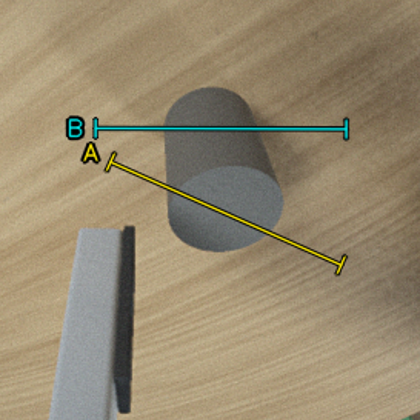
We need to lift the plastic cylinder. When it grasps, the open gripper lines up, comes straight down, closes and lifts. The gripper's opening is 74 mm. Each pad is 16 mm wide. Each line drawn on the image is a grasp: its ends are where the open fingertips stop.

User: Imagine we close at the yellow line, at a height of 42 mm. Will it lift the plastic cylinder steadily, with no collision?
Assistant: No
